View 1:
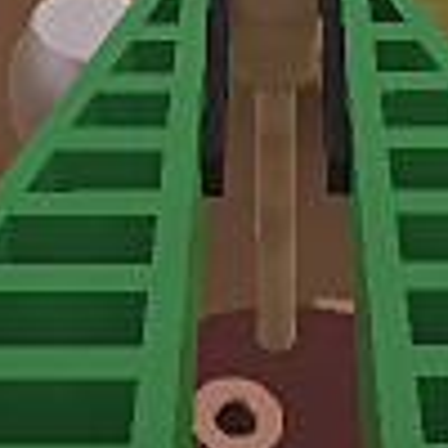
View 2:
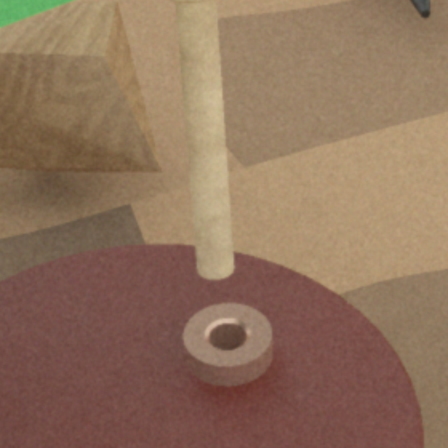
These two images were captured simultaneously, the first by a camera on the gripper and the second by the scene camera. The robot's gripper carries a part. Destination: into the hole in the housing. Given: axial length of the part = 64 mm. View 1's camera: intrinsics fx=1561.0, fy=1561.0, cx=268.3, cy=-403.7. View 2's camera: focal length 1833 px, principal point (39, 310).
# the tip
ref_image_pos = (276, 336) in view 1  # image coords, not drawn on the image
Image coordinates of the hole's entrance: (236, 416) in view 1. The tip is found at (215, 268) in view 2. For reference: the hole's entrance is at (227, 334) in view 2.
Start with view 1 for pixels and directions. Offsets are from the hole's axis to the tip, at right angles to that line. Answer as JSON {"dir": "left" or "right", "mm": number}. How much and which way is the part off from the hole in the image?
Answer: {"dir": "right", "mm": 3.1}
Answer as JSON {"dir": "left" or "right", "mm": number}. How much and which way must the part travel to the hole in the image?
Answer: {"dir": "left", "mm": 3.1}
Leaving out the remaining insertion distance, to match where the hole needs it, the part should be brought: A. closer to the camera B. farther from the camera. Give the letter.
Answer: B
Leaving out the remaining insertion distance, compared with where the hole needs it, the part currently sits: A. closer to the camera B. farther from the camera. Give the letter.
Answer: A
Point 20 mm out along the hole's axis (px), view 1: (258, 297)
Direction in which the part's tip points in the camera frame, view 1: [0.01, 0.93, 0.36]
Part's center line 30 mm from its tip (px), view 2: (200, 62)
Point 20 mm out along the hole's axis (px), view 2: (220, 225)
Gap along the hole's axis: 15.2 mm
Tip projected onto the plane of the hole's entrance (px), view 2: (221, 350)
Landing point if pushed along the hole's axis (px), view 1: (259, 427)
